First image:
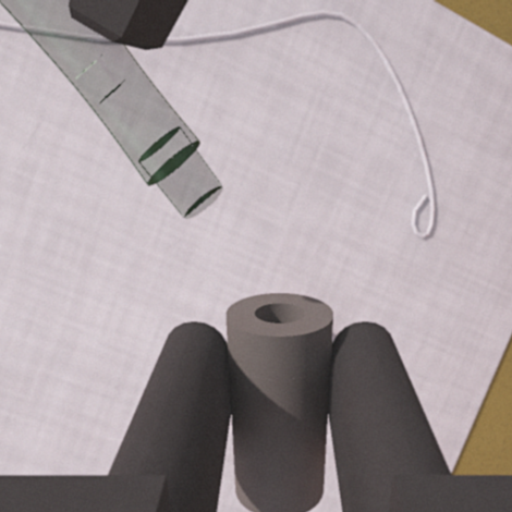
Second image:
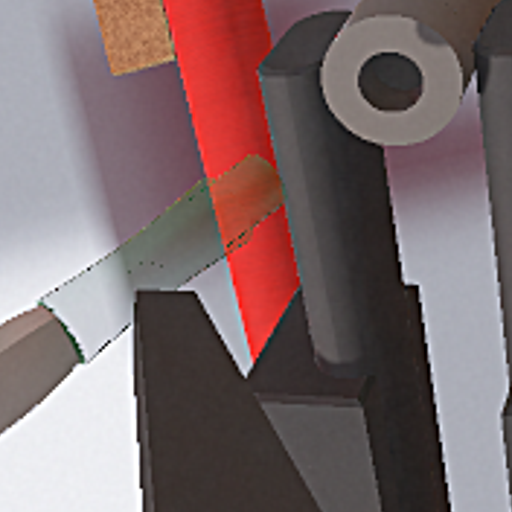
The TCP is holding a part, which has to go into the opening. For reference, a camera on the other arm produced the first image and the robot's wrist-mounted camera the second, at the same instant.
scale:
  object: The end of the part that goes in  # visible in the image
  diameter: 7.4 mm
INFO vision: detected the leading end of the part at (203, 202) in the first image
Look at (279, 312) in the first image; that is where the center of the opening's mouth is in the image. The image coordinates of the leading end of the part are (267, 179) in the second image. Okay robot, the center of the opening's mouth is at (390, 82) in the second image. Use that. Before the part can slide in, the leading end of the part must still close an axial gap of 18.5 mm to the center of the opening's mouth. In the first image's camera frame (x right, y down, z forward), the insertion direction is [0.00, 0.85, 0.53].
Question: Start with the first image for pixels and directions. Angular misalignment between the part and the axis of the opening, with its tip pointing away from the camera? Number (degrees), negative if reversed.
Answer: 7
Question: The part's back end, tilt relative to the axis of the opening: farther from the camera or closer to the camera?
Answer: closer
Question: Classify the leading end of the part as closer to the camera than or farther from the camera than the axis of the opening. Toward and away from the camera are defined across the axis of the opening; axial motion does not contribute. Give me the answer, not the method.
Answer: closer
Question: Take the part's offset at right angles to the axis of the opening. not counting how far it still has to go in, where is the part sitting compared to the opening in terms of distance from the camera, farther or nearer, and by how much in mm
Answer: nearer, 2 mm
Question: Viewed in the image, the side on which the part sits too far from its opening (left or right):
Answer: Left
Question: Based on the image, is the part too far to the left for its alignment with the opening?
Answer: Yes
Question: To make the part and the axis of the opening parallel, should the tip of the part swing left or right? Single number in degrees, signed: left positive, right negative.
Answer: 34
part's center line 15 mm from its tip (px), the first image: (131, 108)
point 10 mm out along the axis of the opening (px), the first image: (279, 254)
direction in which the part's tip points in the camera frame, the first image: [0.55, 0.62, 0.56]
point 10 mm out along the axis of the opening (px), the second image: (370, 119)
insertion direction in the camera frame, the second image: [0.43, -0.59, 0.68]
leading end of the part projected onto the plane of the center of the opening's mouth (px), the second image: (311, 109)
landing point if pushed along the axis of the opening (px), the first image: (211, 320)
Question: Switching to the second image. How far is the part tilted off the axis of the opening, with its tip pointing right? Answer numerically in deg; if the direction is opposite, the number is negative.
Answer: 20
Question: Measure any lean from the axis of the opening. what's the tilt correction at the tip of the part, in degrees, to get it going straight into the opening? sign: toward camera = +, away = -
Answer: -28°
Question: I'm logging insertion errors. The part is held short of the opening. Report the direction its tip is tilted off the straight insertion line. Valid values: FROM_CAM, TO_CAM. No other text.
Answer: TO_CAM
